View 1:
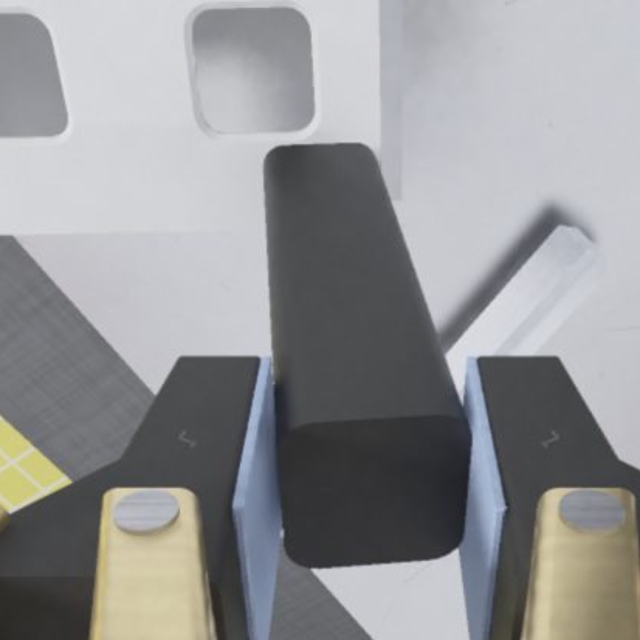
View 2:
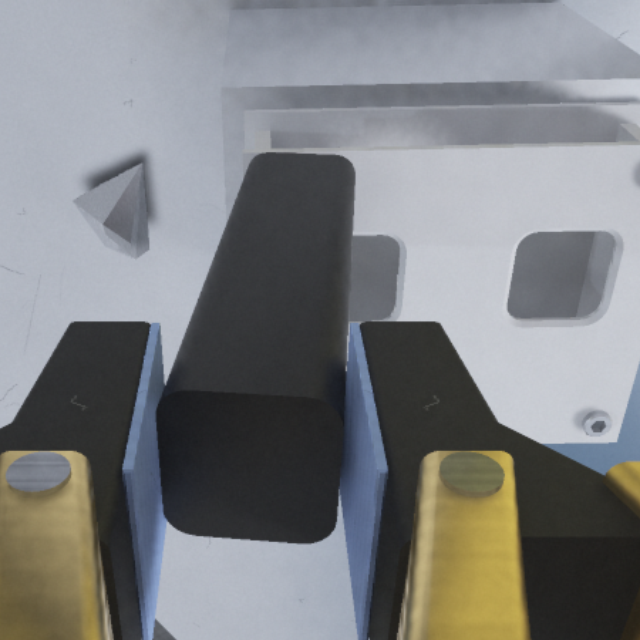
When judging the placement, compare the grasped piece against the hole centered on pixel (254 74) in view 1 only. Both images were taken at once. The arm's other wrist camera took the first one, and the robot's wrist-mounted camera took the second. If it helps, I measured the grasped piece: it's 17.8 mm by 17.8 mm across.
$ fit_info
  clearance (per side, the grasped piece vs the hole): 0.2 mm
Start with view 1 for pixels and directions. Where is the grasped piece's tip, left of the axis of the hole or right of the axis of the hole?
Right

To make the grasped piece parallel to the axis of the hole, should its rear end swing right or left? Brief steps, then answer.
Leading end at (321, 200)
50 mm back along its center line: (351, 364)
If it were straight, that would be at (302, 353)
The difference has a component of 50.6 px right
At about 8.78 px/mm, that's 50.6 / 8.78 = 5.8 mm
Its rear end leans asin(5.8 / 50) = 7° that way, so its leading end points left
Answer: Left

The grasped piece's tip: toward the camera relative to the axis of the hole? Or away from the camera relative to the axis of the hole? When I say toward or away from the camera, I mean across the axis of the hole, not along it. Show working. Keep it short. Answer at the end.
View 1: leading end at (321, 200), hole at (254, 74)
View 2: leading end at (300, 206), hole at (349, 283)
Let g be the gap along the axis, d the offset away from view 1's camera, and s the offset to the right in view 1
s ≈ 14.7 mm
In view 1 it looks 11.5 mm out along the axis: 0.24 g + 0.95 d - 0.2 s = 11.5
In view 2 it looks -14.2 mm out along the axis: 0.46 g - 0.76 d - 0.46 s = -14.2
Solving: g = 6.3 mm, d = 13.6 mm
Answer: Away

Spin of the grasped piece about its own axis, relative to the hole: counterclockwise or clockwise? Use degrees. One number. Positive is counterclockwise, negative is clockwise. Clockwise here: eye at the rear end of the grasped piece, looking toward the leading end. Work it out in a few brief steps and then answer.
Across its leading end, its midline runs from (265, 202) to (376, 197)
Matched to the hole, that would run from (265, 203) to (376, 196)
So it's rolled about 1° clockwise
Answer: -1

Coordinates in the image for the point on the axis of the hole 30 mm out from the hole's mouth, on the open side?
(229, 130)

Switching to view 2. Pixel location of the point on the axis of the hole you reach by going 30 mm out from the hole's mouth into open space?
(366, 370)

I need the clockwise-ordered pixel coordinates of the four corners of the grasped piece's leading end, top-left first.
(247, 151), (357, 155), (350, 258), (247, 254)

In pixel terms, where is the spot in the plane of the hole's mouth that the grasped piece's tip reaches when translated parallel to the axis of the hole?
(298, 192)

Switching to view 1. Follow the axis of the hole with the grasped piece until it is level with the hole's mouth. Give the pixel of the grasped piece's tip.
(323, 186)

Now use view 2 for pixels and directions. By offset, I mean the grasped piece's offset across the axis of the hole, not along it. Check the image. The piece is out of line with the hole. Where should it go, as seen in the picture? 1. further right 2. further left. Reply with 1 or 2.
1

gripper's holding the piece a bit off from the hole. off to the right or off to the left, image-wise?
to the left
